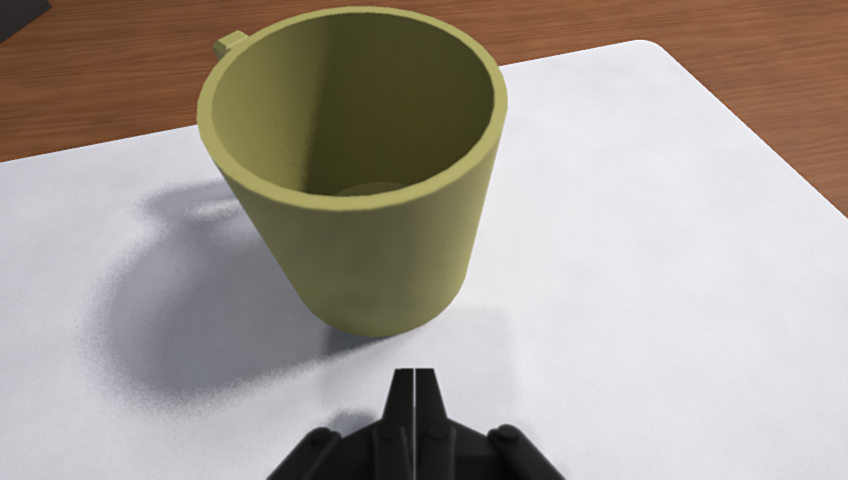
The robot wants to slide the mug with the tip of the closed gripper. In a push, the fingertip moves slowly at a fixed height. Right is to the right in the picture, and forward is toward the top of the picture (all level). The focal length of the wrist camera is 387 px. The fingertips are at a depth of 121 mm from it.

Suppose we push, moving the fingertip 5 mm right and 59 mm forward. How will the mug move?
It slides, and turns counterclockwise by about 25° (seen from above).

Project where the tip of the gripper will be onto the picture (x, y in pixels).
(428, 229)
